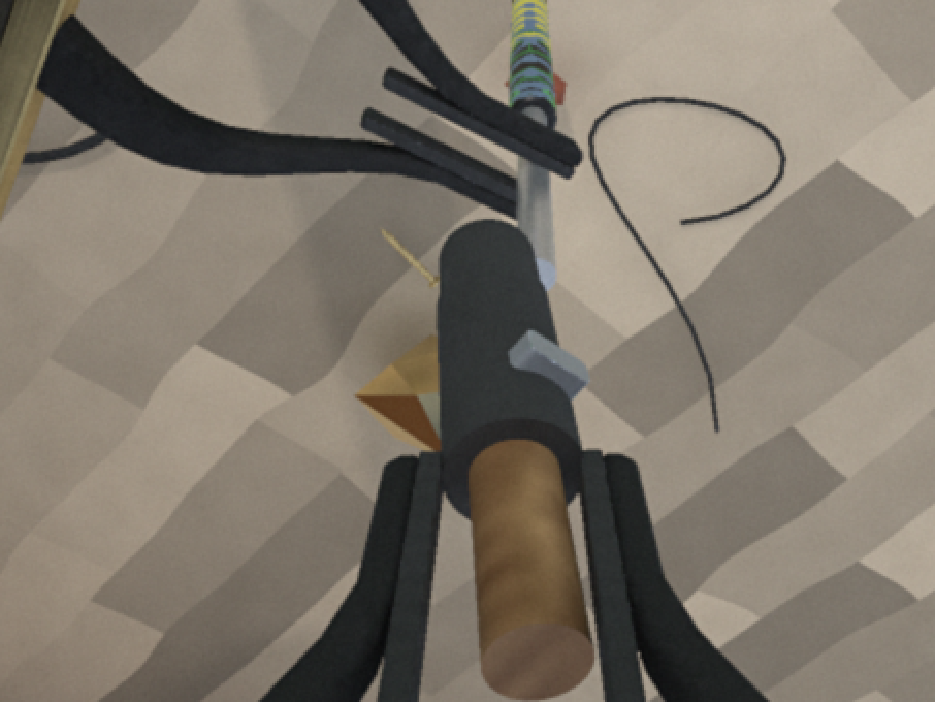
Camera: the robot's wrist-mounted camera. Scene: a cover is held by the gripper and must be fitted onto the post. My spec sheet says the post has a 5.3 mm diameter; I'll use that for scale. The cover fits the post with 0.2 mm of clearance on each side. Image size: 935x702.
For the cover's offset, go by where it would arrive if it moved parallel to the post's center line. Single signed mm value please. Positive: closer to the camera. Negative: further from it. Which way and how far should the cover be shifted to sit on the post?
-3.4
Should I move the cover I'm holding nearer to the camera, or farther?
I should move it farther.
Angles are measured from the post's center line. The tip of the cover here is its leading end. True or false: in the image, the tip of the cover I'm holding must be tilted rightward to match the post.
True
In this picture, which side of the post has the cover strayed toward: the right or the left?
It has strayed toward the left.
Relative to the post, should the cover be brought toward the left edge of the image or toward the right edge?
It should be brought toward the right edge.
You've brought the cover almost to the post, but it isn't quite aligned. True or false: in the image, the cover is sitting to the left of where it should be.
True
